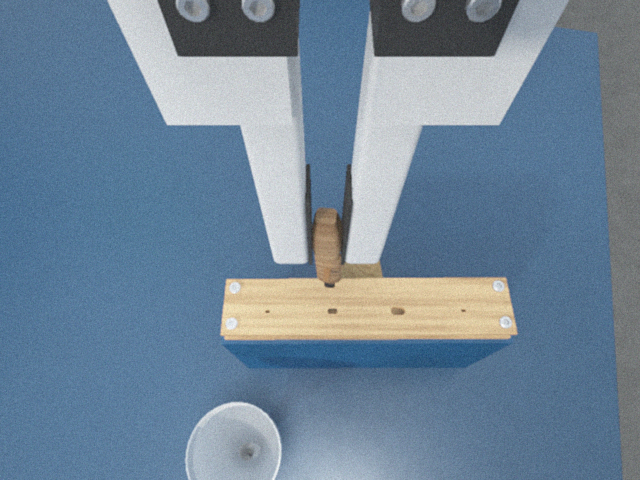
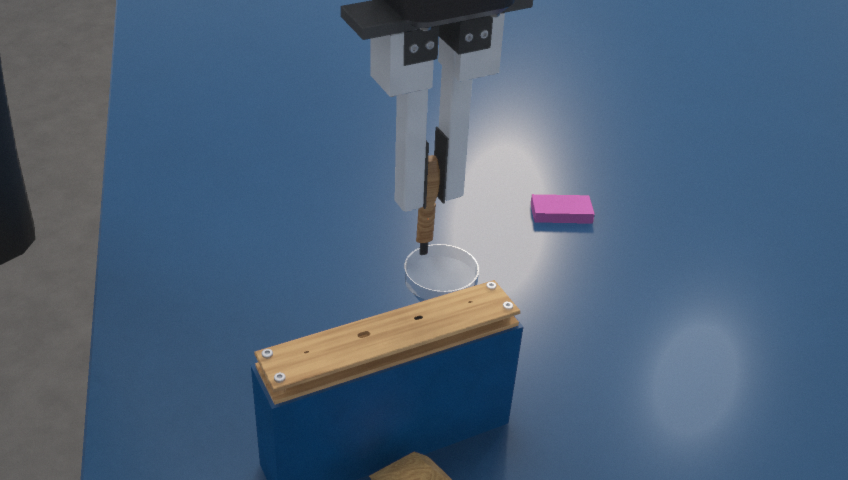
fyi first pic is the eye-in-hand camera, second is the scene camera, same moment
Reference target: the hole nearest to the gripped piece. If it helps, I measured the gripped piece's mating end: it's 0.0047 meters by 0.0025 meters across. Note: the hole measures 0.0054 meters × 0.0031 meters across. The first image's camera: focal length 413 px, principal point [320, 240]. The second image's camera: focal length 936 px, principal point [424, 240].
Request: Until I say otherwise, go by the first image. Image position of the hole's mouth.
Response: [332, 311]
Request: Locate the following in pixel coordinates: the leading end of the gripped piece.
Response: [329, 285]
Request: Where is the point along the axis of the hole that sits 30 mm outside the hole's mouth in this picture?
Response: [333, 292]
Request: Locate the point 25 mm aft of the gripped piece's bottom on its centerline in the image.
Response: [328, 263]
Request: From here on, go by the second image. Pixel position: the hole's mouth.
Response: [418, 317]
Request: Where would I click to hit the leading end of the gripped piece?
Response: [423, 253]
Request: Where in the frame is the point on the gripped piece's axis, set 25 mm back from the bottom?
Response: [426, 216]
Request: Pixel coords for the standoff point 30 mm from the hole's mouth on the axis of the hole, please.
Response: [420, 277]
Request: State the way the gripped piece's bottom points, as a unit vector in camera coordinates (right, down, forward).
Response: [-0.06, 0.80, 0.60]
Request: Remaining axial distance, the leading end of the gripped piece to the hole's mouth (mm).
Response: 45.3 mm
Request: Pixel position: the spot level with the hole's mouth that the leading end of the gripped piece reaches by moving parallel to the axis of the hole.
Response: [419, 315]
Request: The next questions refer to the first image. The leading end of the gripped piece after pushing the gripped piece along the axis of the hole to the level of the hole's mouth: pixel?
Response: [329, 314]
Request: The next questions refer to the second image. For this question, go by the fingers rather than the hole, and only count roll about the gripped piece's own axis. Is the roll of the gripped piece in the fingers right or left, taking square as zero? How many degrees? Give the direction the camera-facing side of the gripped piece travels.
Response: 8° left
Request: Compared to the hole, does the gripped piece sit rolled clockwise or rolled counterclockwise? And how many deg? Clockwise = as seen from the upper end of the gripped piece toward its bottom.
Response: 8° clockwise
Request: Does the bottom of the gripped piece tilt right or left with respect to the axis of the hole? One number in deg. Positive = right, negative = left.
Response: -1
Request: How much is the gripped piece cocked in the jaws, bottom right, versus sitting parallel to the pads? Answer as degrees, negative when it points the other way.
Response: -2
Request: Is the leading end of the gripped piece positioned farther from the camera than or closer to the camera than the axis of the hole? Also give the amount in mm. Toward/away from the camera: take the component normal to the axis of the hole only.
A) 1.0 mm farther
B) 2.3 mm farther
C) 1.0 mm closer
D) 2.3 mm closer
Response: B
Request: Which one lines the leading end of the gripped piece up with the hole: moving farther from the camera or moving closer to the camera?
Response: closer
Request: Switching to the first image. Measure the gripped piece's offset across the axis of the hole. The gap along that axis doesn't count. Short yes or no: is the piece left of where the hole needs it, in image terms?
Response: Yes
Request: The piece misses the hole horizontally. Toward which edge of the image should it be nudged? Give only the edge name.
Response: right
